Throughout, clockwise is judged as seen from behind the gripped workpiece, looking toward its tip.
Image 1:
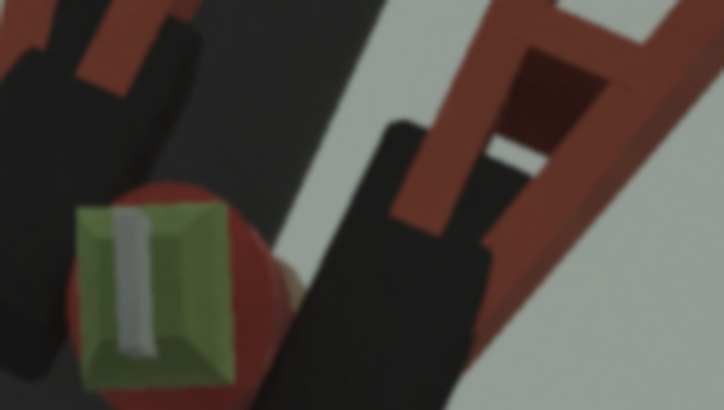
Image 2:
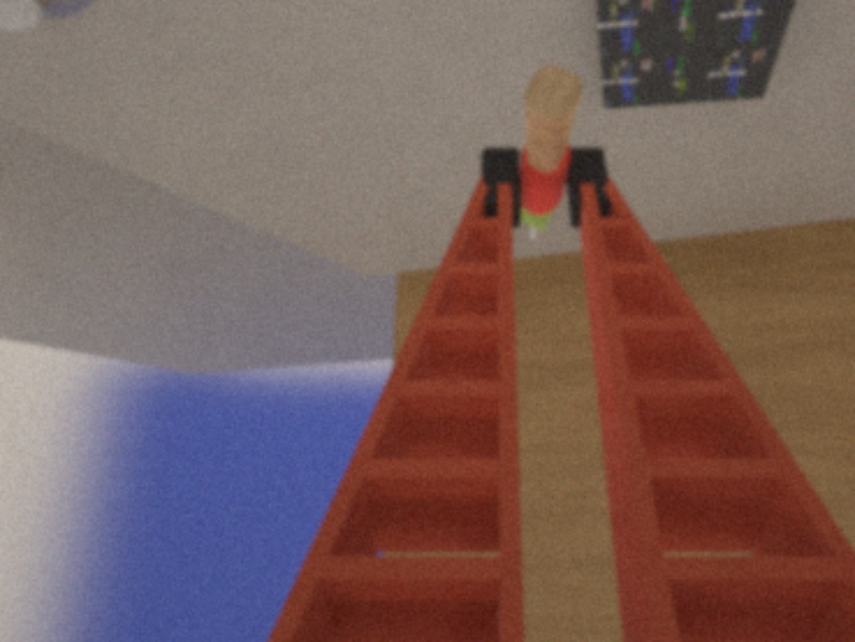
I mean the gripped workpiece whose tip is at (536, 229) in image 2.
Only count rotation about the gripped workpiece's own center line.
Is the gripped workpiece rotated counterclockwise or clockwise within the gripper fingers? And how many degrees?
Clockwise, 26.8°
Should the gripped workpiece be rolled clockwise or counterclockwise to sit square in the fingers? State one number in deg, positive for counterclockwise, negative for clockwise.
+26.8
